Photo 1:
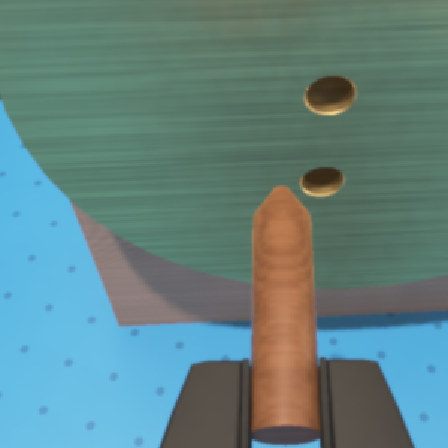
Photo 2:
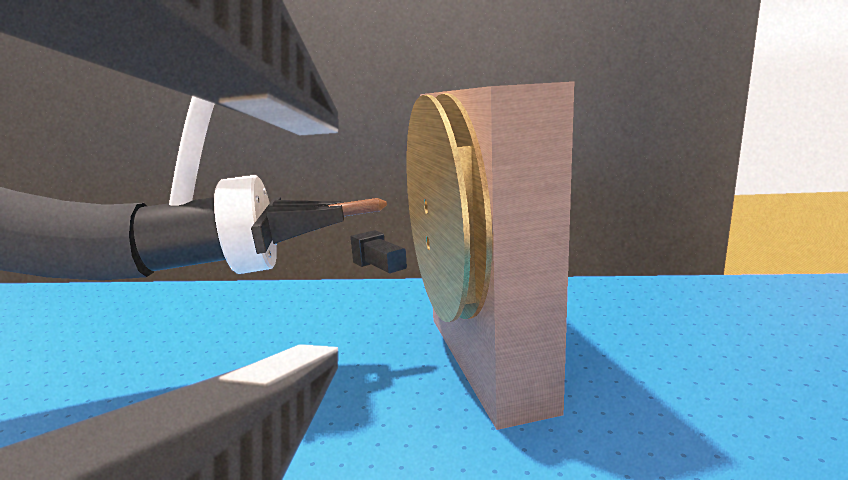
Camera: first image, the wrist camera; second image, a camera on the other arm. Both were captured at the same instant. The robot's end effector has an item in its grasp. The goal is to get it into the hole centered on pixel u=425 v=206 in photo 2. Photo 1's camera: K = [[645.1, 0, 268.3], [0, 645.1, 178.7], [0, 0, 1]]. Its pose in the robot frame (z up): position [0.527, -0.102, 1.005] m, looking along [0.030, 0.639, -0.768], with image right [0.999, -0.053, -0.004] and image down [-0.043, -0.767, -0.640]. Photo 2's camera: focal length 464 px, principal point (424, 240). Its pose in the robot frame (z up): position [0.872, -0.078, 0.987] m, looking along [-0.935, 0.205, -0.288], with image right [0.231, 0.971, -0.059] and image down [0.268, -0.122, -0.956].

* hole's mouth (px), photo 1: (330, 96)
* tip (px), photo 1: (281, 190)
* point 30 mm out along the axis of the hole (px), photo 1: (349, 210)
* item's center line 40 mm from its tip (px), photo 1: (285, 419)
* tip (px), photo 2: (386, 203)
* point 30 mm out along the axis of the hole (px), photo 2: (385, 210)
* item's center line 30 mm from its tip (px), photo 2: (346, 209)
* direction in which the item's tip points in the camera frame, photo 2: [0.98, -0.16, 0.14]
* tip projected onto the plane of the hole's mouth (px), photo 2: (421, 199)
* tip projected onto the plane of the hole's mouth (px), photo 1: (272, 88)
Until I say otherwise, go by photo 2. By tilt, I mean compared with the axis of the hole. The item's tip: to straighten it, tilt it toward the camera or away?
Away, by 3°.
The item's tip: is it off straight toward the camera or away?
Toward, by 3°.
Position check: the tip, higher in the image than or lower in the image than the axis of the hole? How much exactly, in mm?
higher, 5.3 mm
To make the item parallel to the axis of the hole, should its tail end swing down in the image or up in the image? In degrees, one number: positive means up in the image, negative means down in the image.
2
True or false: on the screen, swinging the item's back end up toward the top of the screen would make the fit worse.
False
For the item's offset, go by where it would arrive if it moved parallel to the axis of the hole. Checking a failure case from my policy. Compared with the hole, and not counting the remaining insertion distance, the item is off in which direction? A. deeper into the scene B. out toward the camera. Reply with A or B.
A
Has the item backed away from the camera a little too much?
Yes
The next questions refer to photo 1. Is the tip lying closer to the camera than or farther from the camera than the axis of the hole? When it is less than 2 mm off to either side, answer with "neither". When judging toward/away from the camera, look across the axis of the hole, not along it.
closer
